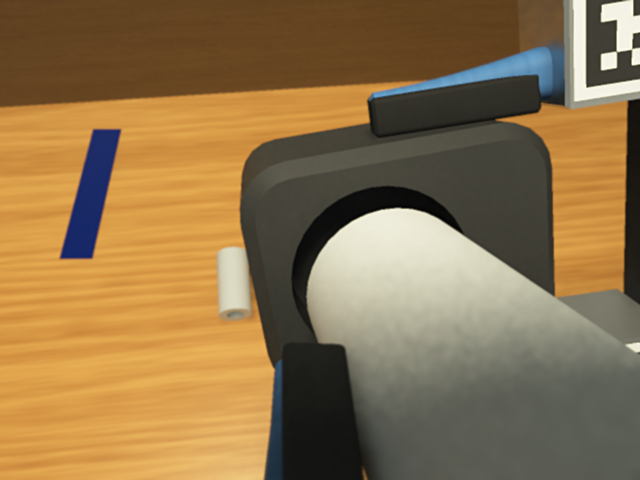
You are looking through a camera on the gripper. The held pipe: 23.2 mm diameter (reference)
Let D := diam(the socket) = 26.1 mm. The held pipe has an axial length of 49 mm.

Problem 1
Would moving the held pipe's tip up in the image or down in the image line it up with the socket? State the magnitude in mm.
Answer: 0.7 mm up
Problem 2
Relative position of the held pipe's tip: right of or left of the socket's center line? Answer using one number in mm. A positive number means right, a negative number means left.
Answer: +0.2
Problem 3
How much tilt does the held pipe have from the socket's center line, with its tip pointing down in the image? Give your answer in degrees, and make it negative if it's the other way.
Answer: -1
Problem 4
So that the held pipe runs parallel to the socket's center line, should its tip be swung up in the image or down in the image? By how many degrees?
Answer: 1° down
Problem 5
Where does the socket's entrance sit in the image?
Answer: [382, 276]
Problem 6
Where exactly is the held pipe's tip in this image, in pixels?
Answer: [391, 291]
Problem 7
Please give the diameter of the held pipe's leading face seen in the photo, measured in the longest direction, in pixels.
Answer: 171
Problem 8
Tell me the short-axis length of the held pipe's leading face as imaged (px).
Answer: 150
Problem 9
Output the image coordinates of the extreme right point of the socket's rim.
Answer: [469, 271]
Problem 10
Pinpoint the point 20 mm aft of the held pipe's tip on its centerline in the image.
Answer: [452, 371]
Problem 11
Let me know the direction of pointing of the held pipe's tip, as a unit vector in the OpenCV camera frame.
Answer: [-0.18, -0.30, 0.94]
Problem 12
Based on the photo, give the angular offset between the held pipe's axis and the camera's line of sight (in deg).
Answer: 30
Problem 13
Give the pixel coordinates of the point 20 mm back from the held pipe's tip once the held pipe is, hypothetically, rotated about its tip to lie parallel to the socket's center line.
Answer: [444, 367]
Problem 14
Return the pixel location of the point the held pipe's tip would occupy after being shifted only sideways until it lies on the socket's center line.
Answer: [390, 287]
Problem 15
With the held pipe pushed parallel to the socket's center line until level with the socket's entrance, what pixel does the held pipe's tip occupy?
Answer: [383, 280]
